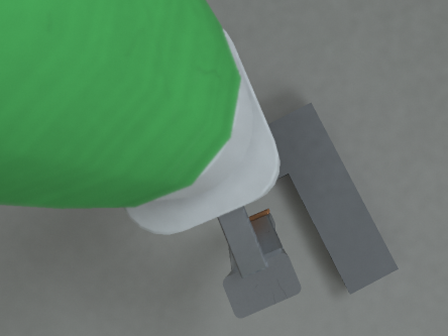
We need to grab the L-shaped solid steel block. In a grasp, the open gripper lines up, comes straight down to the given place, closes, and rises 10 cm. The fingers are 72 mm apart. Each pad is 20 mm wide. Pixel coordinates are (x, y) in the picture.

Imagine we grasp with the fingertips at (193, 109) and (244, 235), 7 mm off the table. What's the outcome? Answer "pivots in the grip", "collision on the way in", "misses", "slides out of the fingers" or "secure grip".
secure grip
